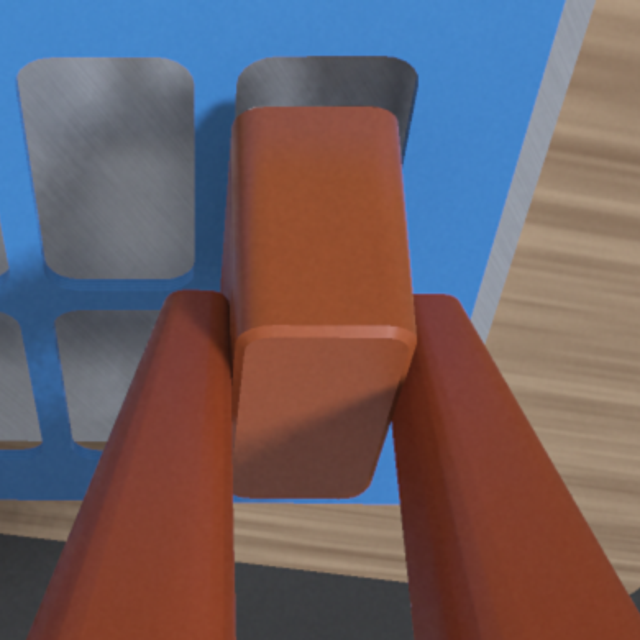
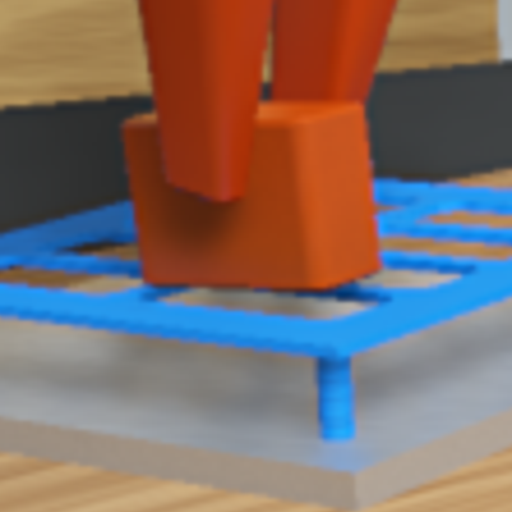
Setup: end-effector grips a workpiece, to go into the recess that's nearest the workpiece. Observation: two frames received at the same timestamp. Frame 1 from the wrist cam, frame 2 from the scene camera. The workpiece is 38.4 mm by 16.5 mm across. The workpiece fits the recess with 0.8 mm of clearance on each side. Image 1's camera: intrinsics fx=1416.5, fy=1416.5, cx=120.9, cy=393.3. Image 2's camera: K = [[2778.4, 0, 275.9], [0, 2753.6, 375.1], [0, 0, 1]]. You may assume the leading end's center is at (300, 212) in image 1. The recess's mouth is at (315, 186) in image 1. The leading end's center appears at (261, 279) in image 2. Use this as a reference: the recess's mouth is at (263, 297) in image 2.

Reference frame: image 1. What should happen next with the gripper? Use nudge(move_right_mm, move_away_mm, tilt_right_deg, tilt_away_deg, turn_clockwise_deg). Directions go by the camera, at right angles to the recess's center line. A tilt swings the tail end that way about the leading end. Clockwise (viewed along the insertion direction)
nudge(1.7, -1.4, 0, -4, -1)

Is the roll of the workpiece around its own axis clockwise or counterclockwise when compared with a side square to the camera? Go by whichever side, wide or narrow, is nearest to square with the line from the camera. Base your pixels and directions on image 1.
clockwise

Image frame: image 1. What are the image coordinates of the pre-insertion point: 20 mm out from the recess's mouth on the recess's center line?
(322, 339)

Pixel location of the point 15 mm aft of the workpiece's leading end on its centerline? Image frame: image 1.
(305, 331)

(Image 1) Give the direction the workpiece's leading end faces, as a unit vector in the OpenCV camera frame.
[0.02, -0.89, 0.46]

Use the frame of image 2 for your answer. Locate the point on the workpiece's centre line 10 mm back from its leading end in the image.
(253, 215)

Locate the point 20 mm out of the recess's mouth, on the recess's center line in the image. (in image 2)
(254, 169)

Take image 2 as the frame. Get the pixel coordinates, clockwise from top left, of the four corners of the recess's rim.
(126, 298), (203, 275), (403, 296), (328, 321)

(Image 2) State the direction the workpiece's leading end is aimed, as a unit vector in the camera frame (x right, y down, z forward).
[0.12, 0.97, 0.21]

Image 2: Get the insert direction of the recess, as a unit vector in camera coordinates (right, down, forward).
[0.07, 0.97, 0.24]

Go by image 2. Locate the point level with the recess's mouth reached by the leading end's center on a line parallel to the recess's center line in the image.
(262, 294)

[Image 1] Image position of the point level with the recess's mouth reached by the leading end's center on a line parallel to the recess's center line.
(299, 195)

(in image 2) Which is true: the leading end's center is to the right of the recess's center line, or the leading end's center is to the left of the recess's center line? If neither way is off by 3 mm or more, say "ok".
ok

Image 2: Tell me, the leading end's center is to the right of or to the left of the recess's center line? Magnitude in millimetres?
0 mm
